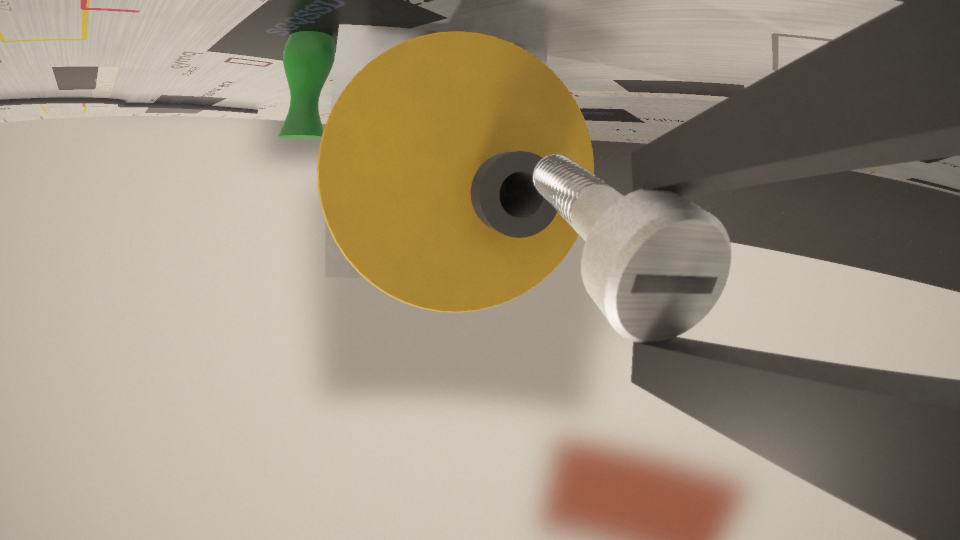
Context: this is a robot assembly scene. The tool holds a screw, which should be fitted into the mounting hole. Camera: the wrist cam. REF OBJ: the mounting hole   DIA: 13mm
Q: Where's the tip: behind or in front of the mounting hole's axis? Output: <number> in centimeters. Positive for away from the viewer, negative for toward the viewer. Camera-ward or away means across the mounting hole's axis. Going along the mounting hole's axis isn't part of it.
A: +0.50
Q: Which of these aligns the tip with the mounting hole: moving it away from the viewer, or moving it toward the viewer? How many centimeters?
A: toward, 0.50 cm
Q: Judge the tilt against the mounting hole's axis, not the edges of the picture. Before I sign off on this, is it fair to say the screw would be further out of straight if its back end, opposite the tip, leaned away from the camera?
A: No
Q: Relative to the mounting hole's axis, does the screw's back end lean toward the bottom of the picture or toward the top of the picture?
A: down
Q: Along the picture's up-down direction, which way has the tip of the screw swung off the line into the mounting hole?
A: Upward
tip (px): (553, 175)
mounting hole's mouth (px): (521, 194)
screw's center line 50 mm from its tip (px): (651, 260)
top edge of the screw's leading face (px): (557, 154)
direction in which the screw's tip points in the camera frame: [-0.16, -0.46, 0.87]
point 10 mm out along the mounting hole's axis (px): (535, 197)
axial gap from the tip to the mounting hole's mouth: 0.85 cm
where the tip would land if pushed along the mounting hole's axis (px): (540, 174)
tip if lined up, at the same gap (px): (533, 196)
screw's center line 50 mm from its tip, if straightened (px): (685, 186)
